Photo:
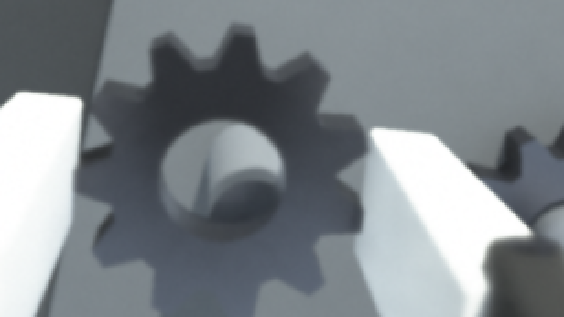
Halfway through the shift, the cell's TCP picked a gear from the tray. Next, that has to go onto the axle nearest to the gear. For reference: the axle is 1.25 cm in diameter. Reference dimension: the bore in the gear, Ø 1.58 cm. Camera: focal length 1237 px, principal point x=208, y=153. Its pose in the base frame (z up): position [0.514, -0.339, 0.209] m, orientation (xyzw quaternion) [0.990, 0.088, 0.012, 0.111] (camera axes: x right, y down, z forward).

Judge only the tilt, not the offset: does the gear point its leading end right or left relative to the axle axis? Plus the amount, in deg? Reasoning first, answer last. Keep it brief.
Leading end at x=220, y=162
10 mm back along its center line: x=222, y=180
If it were straight, that would be at x=221, y=180
The difference has a component of 0.4 px right
At about 7.92 px/mm, that's 0.4 / 7.92 = 0.1 mm
Its tail end leans asin(0.1 / 10) = 1° that way, so its leading end points left
So: Left, 1°

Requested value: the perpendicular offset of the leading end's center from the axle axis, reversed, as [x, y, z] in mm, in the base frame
[6.3, -8.6, 0.0]

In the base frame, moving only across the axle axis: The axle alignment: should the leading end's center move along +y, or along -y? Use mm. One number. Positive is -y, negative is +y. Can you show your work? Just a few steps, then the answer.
Move right ≈ 4.7 mm, along [0.98, 0.18, 0.00]
Move down in the image ≈ 9.6 mm, along [0.18, -0.98, 0.00]
y: 4.7 × 0.18 + 9.6 × -0.98 = -8.6 mm
So: 8.6

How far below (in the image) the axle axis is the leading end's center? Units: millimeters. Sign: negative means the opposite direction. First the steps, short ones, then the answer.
Leading end at x=220, y=162, axle at x=253, y=223
Gap along the axis ≈ 3.8 mm
Pushed straight on, it lands at x=220, y=156
Its miss has a component of 67.4 px up in the image
Scale that way ≈ 7.03 px/mm
Offset = 67.4 / 7.03 = 9.6 mm
So: -9.6

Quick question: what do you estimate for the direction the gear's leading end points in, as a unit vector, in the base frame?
[-0.01, 0.00, -1.00]

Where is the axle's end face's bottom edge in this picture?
x=253, y=266

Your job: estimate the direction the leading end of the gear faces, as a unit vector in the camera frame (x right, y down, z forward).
[-0.01, -0.22, 0.98]

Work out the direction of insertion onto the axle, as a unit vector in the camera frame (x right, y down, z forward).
[0.00, -0.22, 0.98]

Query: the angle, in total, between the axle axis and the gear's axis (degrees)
0°
